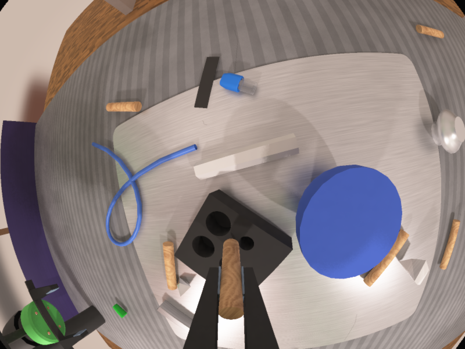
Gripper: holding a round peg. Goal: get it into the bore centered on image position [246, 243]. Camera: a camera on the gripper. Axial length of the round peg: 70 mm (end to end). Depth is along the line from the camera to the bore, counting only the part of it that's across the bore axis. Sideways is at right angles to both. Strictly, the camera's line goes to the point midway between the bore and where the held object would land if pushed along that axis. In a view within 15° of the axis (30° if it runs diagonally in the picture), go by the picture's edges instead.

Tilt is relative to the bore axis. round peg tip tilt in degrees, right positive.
-17.3

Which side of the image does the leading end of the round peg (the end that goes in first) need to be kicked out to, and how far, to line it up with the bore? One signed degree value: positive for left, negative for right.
-17.3°

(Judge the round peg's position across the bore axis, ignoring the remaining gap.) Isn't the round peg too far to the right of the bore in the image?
No

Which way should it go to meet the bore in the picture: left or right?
Right

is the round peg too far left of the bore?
yes

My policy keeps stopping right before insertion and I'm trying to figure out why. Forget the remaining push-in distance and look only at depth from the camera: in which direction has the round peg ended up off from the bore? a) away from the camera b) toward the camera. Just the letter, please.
a

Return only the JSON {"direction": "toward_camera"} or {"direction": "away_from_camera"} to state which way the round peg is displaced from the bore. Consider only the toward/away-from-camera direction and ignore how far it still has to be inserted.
{"direction": "away_from_camera"}
